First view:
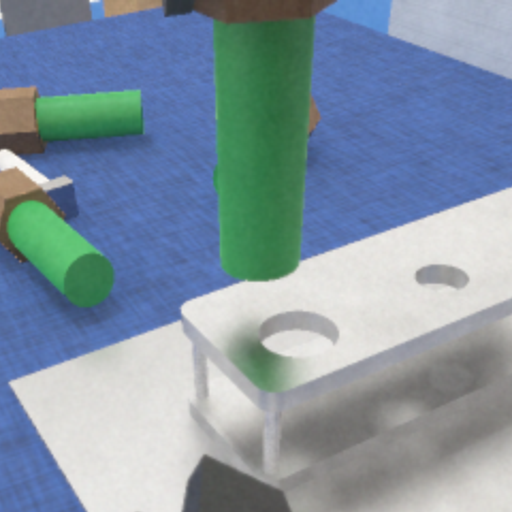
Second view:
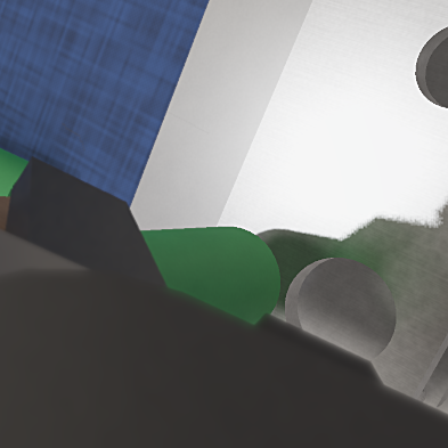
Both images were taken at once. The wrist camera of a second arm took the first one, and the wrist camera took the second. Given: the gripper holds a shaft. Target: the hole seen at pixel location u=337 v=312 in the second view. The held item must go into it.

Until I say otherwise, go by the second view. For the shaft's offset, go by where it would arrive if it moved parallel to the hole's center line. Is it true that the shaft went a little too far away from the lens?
Yes
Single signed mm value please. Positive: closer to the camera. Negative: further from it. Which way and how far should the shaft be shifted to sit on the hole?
16.2
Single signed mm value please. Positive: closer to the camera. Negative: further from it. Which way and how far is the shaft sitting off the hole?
-16.2
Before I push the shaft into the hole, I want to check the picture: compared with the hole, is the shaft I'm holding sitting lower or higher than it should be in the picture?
higher
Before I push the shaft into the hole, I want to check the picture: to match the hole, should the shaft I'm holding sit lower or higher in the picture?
lower
